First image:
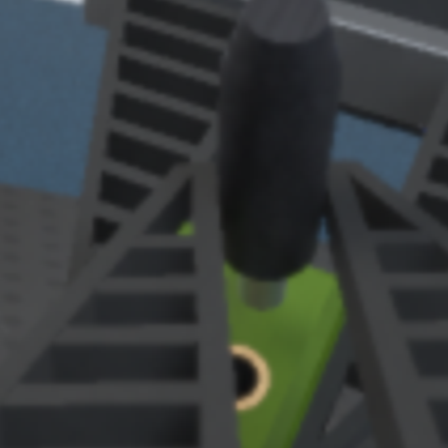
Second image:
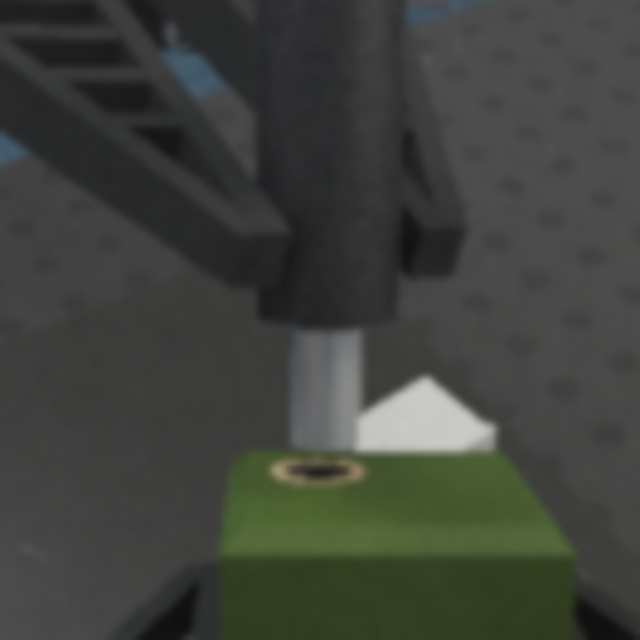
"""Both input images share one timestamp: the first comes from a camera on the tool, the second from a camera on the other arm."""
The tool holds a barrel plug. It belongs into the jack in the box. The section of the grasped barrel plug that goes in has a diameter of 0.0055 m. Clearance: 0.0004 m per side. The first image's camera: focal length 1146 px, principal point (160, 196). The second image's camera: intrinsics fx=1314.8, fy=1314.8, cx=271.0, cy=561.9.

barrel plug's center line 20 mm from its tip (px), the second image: (328, 198)

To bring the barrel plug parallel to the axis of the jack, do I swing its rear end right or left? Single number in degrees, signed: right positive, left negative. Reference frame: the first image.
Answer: 0
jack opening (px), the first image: (232, 377)

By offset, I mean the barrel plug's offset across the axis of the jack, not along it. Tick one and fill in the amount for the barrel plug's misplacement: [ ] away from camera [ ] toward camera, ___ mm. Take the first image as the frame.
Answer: Away from camera, 9.0 mm

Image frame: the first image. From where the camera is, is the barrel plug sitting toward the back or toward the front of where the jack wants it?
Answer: back
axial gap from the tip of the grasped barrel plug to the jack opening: 3.9 mm
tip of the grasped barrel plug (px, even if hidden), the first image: (261, 294)
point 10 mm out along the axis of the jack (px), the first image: (234, 331)
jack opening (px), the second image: (317, 471)
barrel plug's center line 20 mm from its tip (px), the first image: (271, 186)
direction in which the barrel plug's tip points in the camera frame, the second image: [0.00, 0.95, 0.31]
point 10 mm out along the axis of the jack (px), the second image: (319, 359)
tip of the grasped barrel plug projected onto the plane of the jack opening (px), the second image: (324, 498)
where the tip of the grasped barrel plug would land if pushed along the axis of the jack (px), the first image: (260, 312)
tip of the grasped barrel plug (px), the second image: (325, 453)
